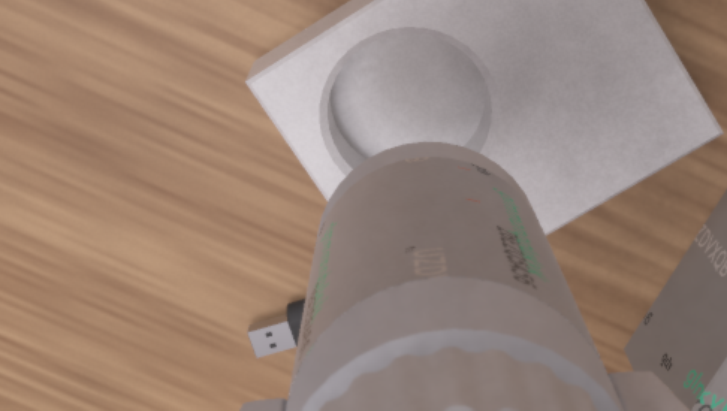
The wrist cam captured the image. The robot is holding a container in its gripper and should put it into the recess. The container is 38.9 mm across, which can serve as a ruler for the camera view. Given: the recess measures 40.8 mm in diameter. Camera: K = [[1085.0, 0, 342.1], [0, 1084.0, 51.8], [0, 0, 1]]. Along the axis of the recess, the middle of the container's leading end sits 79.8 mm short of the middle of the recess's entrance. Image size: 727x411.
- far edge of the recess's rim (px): (419, 192)
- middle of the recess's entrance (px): (409, 115)
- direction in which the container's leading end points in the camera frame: [0.04, -0.16, 0.99]

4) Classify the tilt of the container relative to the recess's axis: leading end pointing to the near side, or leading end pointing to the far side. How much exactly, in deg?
4° to the far side
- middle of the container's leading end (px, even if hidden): (427, 246)
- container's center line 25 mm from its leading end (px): (434, 302)
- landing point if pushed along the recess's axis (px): (411, 115)
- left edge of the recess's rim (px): (328, 125)
